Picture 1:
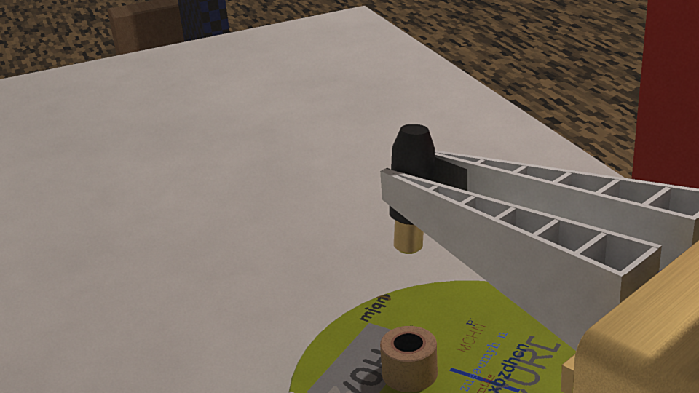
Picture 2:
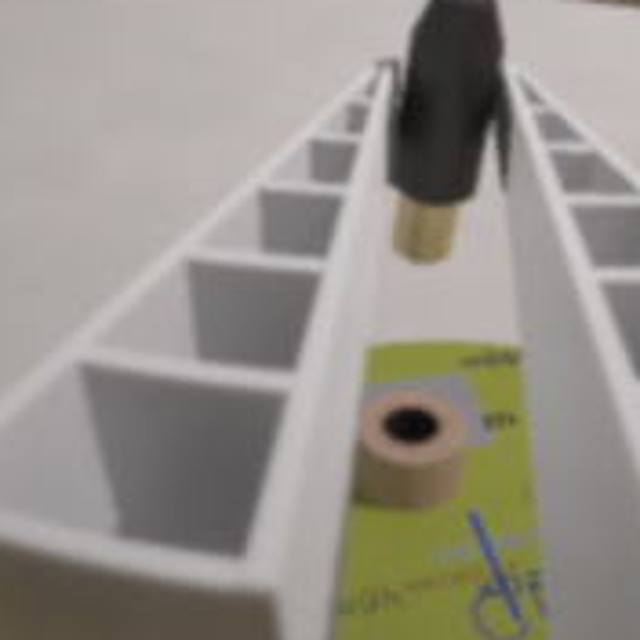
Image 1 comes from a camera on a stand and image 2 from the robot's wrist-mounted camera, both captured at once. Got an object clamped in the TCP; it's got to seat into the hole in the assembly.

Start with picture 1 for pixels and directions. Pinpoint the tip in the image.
(407, 249)
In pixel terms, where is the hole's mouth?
(408, 342)
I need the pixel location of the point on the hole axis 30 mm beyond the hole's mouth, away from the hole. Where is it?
(405, 277)
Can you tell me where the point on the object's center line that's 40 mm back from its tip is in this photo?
(413, 144)
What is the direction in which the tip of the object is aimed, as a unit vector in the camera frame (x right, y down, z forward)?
[-0.02, 0.90, 0.44]
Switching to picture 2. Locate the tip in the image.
(420, 253)
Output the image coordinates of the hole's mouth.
(411, 425)
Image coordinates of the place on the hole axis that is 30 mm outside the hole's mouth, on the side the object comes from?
(416, 307)
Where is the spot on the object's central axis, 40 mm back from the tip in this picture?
(459, 30)
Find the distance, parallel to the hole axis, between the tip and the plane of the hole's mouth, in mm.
42.7 mm
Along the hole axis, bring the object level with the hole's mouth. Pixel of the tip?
(412, 431)
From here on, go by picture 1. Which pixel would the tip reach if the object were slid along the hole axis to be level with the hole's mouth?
(412, 344)
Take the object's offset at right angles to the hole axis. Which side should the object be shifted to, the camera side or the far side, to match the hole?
The far side, 1.1 mm.
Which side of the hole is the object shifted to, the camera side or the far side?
The camera side, 1.1 mm.
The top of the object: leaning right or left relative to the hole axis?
right
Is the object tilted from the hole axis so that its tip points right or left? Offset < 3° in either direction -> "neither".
left
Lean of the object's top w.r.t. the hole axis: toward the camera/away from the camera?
away
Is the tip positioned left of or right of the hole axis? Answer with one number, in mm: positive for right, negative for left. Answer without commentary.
1.5
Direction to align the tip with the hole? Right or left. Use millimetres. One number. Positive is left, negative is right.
1.5
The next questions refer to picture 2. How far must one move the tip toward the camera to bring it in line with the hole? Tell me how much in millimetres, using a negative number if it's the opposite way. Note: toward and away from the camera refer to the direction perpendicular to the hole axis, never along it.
-1.8
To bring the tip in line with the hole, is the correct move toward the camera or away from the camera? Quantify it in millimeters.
away, 1.8 mm
